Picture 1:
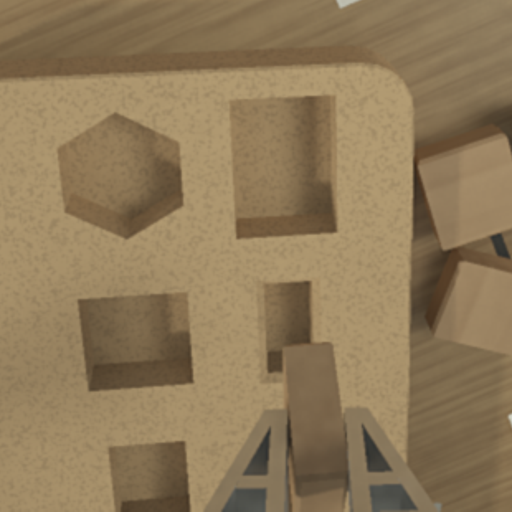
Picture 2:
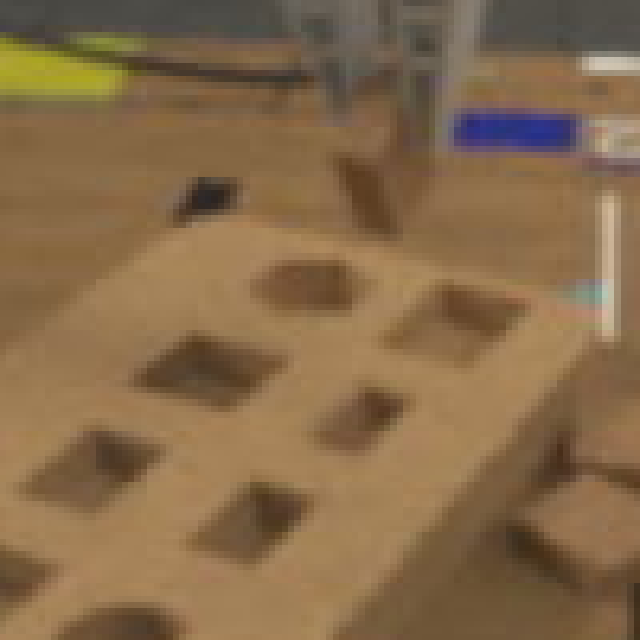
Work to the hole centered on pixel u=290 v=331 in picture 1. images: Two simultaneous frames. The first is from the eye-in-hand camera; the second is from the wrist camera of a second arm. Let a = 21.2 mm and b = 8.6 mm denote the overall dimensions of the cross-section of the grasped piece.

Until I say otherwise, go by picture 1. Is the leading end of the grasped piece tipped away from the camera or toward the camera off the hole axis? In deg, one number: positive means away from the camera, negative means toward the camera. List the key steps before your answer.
If it were straight, the grasped piece would be seen about 35° from end-on
It's seen about 62° from end-on
Its tail end leans 62 - 35 = 27° away from the camera, so its leading end points toward the camera
Final answer: -27

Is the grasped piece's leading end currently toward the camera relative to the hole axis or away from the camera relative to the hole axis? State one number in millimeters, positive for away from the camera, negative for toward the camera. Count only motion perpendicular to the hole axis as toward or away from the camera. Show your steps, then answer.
Picture 1: leading end at (306, 370), hole at (290, 331)
Picture 2: leading end at (403, 196), hole at (362, 414)
Let g be the gap along the axis, d the offset away from picture 1's camera, and s the offset to the right in picture 1
s ≈ 2.1 mm
In picture 1 it looks 7.3 mm out along the axis: 0.53 g + 0.85 d - 0.01 s = 7.3
In picture 2 it looks 41.0 mm out along the axis: 0.85 g - 0.49 d - 0.21 s = 41.0
Solving: g = 39.5 mm, d = -16.0 mm
Final answer: -16.0
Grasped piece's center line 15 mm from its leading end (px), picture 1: (315, 450)
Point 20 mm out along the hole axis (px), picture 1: (297, 383)
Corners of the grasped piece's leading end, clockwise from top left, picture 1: (287, 344), (327, 341), (323, 394), (287, 397)
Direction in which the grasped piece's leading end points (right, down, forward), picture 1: [-0.10, -0.72, 0.68]
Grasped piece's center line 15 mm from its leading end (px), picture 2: (386, 144)
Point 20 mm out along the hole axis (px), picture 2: (361, 323)
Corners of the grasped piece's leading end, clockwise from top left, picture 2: (408, 154), (440, 161), (398, 239), (365, 231)
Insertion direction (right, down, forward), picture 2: [-0.03, 0.88, 0.47]
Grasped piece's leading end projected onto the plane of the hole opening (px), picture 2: (403, 375)
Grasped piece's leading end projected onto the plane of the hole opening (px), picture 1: (289, 268)
